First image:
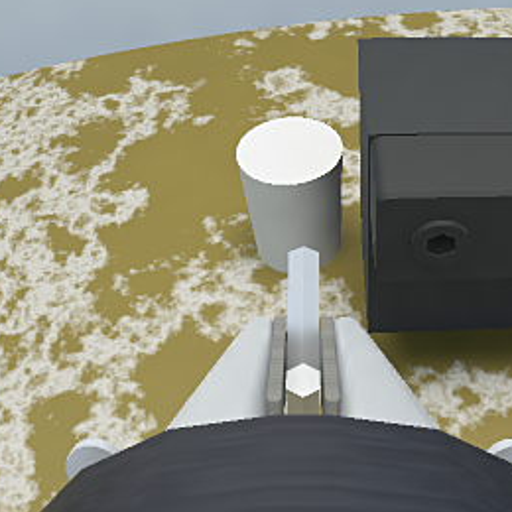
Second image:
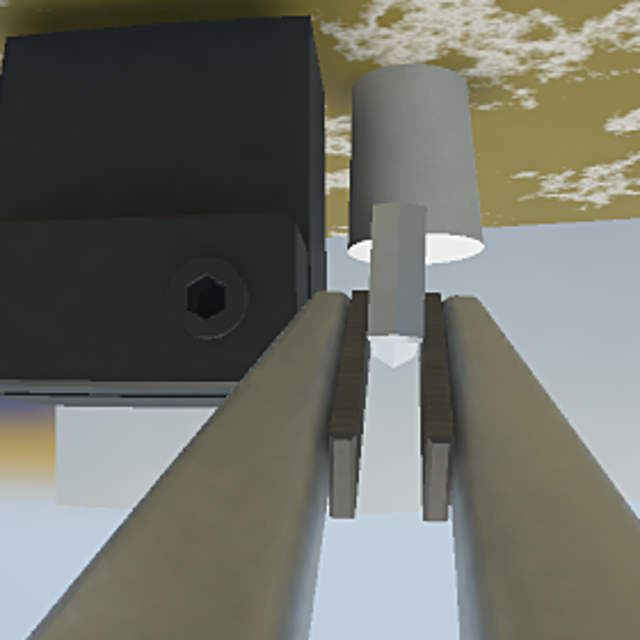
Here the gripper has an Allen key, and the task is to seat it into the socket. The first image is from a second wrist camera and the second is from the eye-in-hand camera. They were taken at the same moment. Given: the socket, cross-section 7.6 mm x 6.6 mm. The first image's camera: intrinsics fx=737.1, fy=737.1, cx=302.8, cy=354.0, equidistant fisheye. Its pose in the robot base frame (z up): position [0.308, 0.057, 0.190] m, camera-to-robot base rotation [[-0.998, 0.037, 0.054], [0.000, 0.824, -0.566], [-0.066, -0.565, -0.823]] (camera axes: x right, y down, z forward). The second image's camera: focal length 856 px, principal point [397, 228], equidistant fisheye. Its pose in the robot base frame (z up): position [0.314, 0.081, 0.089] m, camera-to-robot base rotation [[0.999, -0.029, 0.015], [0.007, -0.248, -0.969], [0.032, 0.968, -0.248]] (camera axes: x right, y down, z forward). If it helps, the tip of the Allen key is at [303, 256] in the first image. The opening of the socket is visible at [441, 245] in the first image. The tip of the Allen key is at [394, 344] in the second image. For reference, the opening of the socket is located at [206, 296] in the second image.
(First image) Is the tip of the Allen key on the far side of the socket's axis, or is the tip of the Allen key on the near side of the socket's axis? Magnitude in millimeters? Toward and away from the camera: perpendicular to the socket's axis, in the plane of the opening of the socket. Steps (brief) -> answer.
The first image: tip at [303, 256], socket at [441, 245]
The second image: tip at [394, 344], socket at [206, 296]
Let g be the gap along the axis, d the offset away from the first image's camera, and s the offset to the right in the first image
s ≈ -30.5 mm
In the first image it looks -2.5 mm out along the axis: 0.74 g + 0.67 d + 0.08 s = -2.5
In the second image it looks -12.1 mm across the axis (down is positive): -0.73 d + 0.68 s = -12.1
Solving: g = 10.6 mm, d = -11.8 mm
=> 11.8 mm to the near side
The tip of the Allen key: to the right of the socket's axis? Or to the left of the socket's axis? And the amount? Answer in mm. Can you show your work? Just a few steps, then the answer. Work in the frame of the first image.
Tip at [303, 256], socket at [441, 245]
Gap along the axis ≈ 10.8 mm
Pushed straight in, it lands at [303, 220]
Its miss has a component of 135.1 px left
Scale that way ≈ 4.43 px/mm
Offset = 135.1 / 4.43 = 30.5 mm
=> 30.5 mm left
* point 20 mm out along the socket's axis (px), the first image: [451, 314]
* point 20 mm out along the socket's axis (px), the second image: [177, 273]
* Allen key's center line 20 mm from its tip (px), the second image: [395, 325]
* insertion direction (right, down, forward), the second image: [-0.01, 0.25, 0.97]
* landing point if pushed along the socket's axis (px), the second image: [393, 352]
